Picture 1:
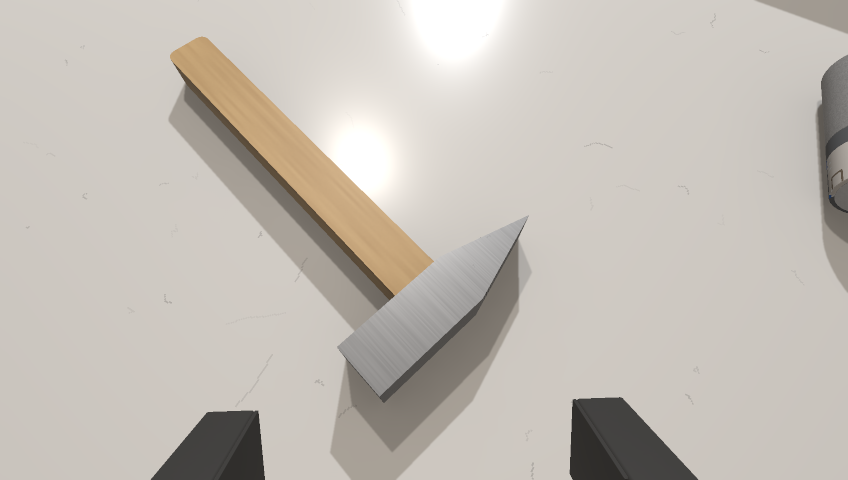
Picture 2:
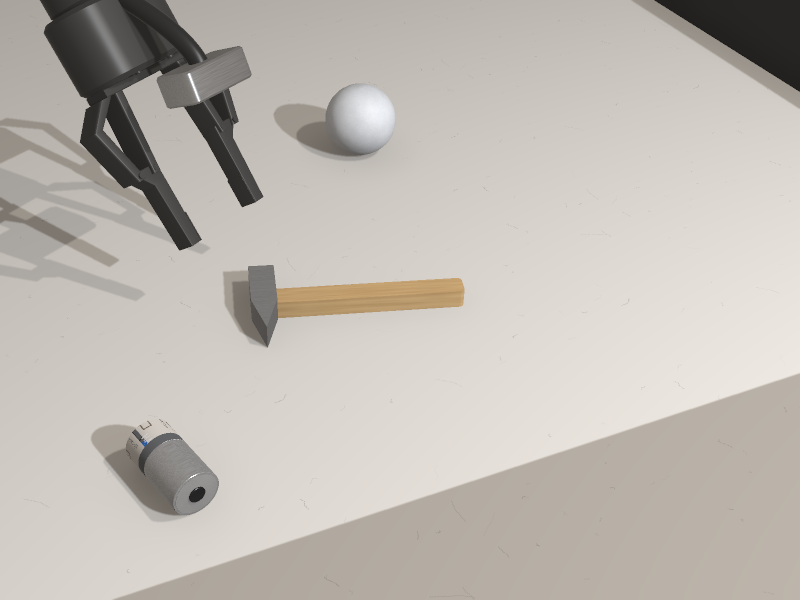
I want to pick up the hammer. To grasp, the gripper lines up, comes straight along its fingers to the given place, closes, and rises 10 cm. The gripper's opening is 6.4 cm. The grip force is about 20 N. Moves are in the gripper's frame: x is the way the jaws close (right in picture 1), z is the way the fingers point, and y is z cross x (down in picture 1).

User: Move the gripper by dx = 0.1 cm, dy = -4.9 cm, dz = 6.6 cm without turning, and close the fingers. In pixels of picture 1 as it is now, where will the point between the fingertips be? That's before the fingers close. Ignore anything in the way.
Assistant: (412, 182)

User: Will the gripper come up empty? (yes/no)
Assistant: yes

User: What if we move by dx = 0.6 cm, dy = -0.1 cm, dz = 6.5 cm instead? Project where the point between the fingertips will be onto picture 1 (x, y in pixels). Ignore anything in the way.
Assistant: (432, 324)

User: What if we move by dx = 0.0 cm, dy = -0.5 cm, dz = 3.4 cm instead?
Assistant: (415, 352)

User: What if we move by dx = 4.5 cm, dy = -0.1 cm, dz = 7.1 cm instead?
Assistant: (540, 314)

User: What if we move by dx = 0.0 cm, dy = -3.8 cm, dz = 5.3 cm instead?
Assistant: (411, 221)
